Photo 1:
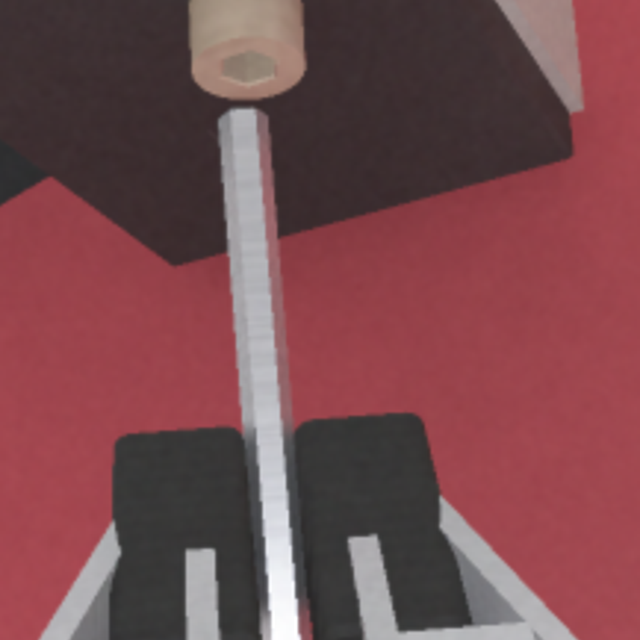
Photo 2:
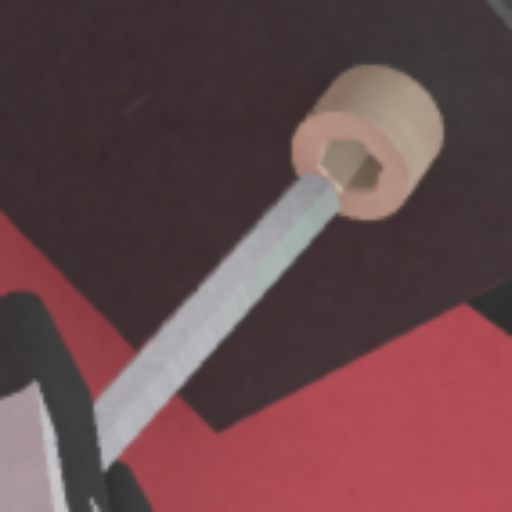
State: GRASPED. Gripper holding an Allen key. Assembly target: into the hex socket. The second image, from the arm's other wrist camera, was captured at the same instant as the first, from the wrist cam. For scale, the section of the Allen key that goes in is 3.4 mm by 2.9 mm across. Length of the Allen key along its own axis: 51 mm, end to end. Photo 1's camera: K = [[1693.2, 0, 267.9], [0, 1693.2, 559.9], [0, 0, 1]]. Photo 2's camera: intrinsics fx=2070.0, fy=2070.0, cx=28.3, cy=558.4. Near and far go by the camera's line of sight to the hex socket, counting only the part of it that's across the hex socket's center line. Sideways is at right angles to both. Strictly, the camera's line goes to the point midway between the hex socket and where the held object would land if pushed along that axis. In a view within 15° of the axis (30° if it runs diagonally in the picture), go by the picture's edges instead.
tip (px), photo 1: [242, 114]
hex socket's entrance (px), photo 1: [248, 69]
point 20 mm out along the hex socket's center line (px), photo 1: [262, 336]
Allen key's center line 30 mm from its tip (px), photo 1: [277, 546]
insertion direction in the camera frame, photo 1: [-0.05, -0.96, 0.27]
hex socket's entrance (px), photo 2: [349, 166]
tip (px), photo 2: [319, 191]
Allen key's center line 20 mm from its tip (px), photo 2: [122, 408]
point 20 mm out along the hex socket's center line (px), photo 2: [196, 374]
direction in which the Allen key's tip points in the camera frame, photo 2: [0.61, -0.68, 0.40]
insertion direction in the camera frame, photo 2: [0.51, -0.68, 0.53]
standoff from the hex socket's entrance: 0.0034 m
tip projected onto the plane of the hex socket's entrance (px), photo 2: [343, 159]
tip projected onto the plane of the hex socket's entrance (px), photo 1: [240, 71]

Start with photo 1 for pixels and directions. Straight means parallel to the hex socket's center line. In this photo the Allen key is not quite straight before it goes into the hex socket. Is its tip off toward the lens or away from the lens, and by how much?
Toward the lens, 9°

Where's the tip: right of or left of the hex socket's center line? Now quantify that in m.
left, 0.0006 m

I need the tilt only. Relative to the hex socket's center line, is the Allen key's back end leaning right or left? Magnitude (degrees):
right, 2 degrees

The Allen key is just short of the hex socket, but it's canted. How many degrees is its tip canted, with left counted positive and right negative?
+2°

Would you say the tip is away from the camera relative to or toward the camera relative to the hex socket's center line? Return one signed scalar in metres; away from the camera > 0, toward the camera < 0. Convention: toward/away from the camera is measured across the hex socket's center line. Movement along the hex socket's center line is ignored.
0.0002

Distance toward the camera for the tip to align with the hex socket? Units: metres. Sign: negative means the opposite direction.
0.0002
